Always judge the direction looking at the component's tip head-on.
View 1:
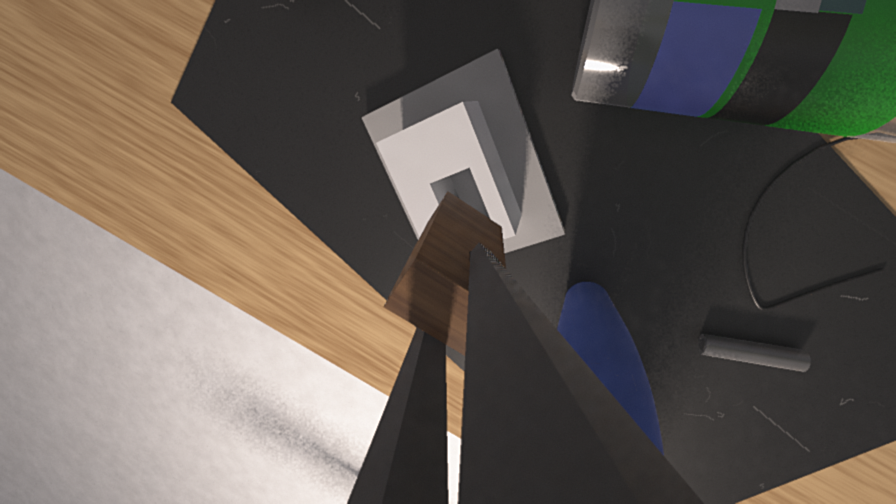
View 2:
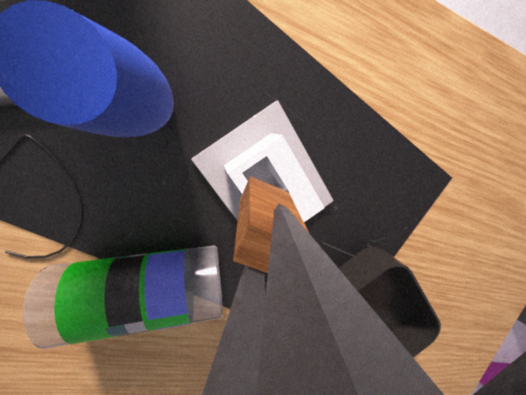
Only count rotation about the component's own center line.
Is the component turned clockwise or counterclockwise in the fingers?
clockwise

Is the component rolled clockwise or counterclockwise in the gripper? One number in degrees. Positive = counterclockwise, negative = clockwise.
-5
